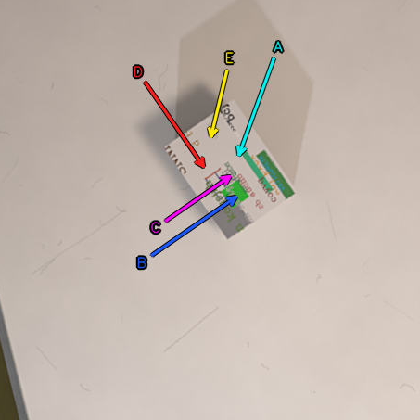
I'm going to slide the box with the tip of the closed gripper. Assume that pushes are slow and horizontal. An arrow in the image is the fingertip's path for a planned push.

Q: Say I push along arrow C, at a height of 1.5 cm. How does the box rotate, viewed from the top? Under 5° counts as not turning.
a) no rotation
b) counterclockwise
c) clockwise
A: a
